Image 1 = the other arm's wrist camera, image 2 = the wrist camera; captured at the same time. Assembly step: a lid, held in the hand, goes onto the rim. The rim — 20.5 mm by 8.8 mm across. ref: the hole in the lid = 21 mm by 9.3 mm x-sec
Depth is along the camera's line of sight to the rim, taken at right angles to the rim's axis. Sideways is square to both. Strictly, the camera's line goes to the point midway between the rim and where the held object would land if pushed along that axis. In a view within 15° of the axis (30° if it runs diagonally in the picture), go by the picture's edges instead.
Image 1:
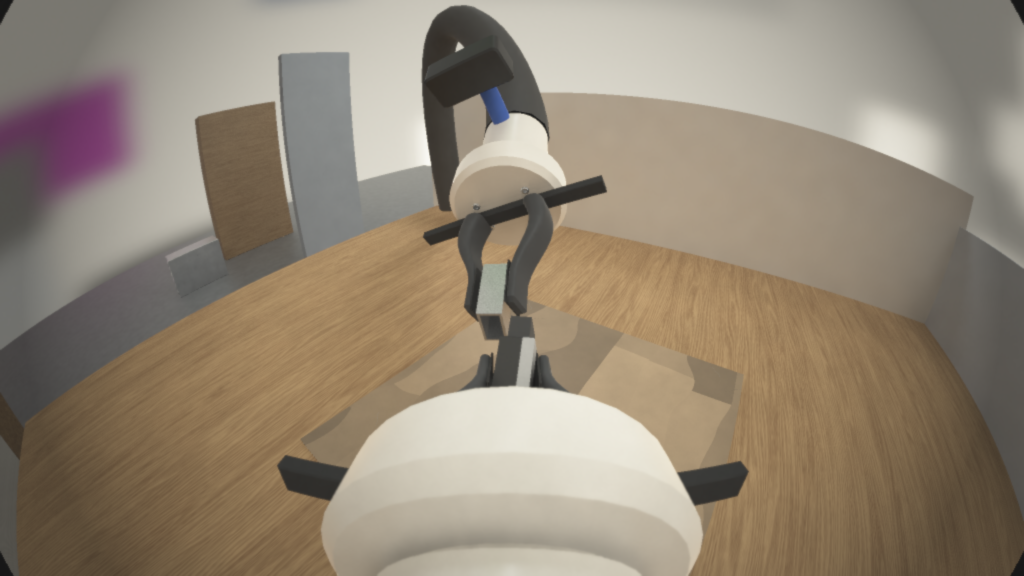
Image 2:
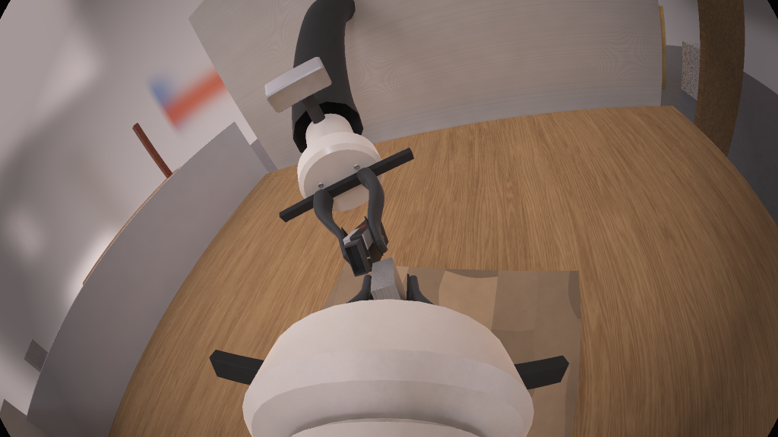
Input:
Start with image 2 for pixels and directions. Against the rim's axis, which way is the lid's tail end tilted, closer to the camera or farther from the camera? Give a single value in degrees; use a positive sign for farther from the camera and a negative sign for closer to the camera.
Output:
3
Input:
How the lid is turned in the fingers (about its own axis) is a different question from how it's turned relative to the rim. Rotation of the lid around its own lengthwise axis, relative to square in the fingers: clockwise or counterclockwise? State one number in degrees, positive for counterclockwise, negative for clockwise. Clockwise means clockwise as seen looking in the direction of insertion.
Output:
20
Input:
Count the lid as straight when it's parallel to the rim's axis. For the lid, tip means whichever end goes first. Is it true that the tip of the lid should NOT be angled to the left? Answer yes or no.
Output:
yes
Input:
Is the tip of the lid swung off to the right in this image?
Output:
No.
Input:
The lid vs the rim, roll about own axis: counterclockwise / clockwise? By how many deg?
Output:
0°
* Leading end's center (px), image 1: (492, 327)
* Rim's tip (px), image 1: (523, 326)
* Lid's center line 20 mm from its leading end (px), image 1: (496, 295)
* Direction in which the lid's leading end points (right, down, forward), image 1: [-0.06, 0.77, -0.64]
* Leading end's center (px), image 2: (389, 277)
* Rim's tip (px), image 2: (355, 260)
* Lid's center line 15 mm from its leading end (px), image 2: (389, 290)
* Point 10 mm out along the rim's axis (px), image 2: (351, 265)
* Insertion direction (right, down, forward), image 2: [0.10, -0.16, 0.98]
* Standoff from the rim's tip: 4.9 mm
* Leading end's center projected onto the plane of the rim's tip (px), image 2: (389, 274)
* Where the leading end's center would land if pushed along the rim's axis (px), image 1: (491, 337)
